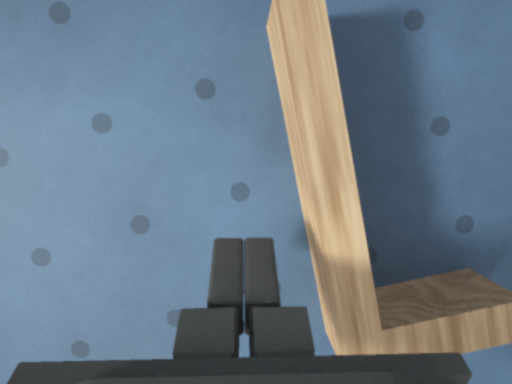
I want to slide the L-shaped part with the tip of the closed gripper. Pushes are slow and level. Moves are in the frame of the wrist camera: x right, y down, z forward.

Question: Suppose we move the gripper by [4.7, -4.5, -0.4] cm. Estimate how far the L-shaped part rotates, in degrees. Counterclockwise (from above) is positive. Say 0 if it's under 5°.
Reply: -31

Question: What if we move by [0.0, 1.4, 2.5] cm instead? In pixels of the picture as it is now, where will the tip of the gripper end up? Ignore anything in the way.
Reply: [245, 278]
